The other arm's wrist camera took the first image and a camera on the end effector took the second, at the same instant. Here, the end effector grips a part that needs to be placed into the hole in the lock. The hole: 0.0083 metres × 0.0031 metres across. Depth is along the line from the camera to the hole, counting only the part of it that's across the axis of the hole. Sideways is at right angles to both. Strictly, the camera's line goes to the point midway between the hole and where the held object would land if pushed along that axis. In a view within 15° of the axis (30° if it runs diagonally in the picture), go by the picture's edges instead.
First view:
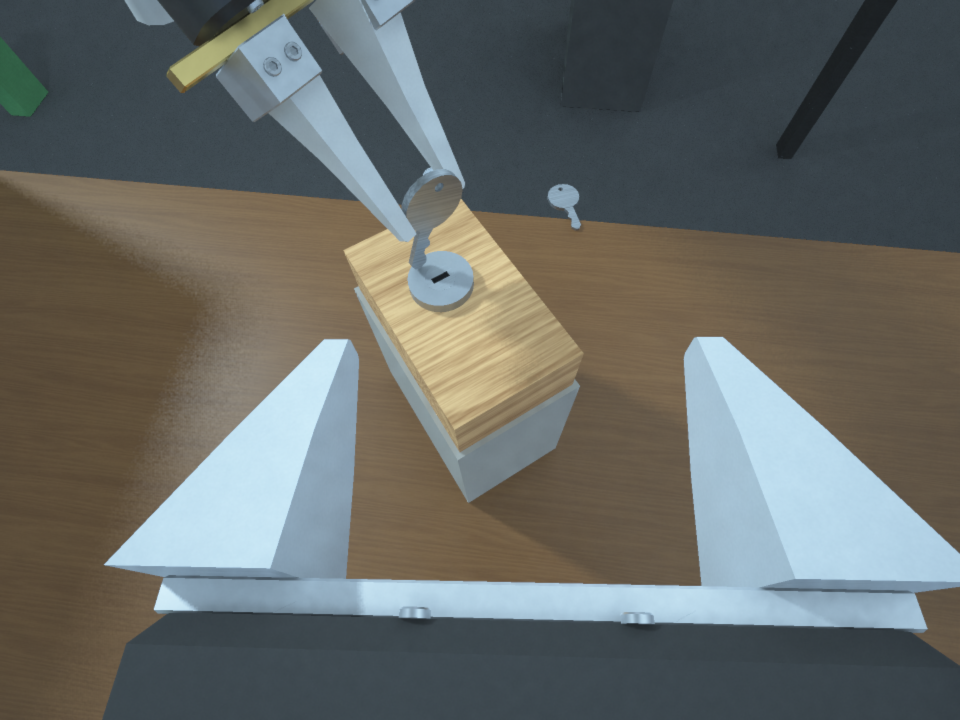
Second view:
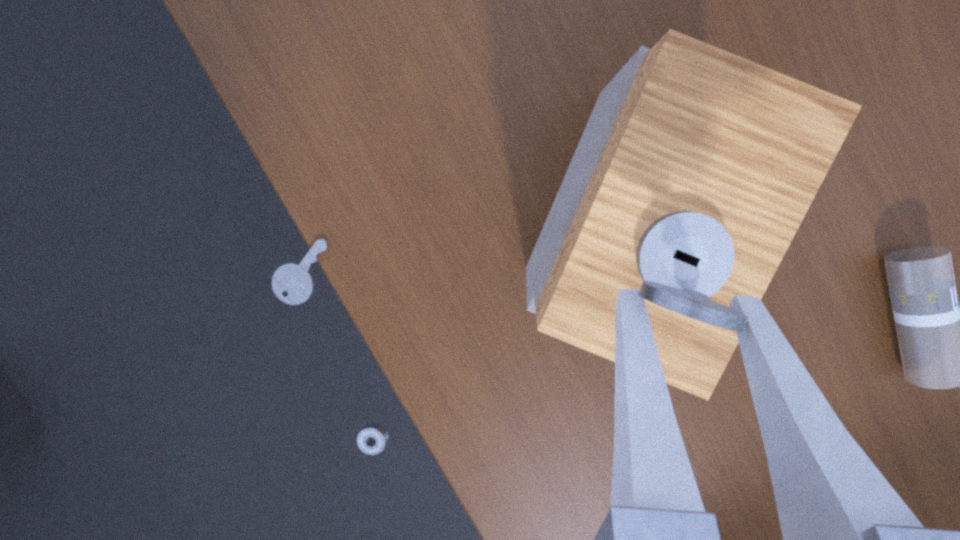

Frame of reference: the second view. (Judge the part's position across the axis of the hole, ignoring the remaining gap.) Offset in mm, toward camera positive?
-8.0 mm
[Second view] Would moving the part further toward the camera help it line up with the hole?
Yes
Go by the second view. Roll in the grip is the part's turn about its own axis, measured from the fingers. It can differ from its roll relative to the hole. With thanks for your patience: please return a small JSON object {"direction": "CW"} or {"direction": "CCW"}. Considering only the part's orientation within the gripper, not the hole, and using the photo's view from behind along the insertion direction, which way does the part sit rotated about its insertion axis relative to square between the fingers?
{"direction": "CW"}
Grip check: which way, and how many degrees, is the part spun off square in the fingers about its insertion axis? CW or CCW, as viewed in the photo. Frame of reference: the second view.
CW 16°
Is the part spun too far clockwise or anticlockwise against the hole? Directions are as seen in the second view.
anticlockwise
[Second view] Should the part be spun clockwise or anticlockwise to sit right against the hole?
clockwise
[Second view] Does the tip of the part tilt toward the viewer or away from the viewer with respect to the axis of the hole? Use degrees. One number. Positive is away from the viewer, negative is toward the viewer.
20
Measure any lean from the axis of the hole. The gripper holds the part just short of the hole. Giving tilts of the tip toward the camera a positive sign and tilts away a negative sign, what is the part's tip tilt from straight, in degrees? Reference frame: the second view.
-20°
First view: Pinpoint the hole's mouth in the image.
(440, 277)
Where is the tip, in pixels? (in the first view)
(416, 267)
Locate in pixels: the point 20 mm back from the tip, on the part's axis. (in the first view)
(424, 233)
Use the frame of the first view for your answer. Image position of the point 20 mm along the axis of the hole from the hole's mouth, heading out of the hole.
(435, 249)
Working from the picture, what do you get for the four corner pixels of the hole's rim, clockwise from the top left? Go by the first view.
(430, 279), (446, 271), (450, 275), (434, 284)
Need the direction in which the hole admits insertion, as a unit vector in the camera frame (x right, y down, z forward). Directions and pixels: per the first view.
[0.02, 0.43, 0.90]
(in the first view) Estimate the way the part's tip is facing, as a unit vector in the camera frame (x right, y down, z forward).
[-0.27, 0.57, 0.77]
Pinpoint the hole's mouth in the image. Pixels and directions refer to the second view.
(686, 258)
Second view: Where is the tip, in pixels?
(694, 294)
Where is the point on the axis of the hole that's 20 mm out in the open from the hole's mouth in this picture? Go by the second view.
(708, 268)
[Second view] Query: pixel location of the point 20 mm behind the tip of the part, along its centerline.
(692, 299)
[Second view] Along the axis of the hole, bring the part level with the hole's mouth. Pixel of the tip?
(692, 293)
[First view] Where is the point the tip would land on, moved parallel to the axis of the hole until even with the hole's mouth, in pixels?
(416, 269)
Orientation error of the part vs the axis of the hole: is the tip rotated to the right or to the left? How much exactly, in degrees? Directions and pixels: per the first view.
19° left
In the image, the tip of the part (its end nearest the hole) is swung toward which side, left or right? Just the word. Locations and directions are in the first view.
left
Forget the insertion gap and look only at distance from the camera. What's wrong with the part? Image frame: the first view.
Too far from the camera.
